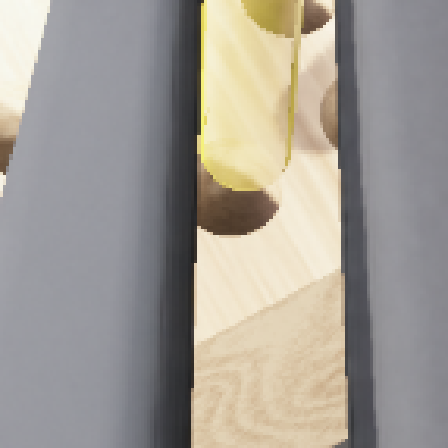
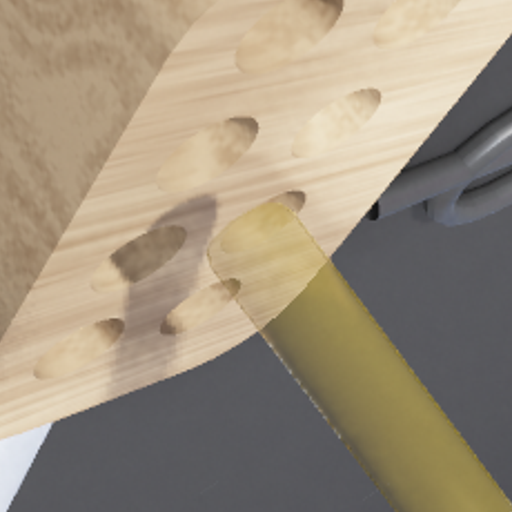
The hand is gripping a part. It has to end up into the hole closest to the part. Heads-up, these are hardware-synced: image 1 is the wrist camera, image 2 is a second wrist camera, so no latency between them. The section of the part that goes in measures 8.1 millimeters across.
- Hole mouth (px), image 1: (230, 186)
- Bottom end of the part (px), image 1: (245, 152)
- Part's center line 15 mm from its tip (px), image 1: (249, 54)
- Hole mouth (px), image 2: (208, 154)
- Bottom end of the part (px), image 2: (245, 230)
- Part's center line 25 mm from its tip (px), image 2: (436, 484)
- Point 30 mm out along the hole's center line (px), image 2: (438, 462)
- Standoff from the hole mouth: 6.3 mm
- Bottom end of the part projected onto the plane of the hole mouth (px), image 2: (195, 163)
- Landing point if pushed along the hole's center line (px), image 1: (243, 190)
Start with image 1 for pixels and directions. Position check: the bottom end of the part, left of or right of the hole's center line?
Right
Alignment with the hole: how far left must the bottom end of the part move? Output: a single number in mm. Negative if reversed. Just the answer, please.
1.2
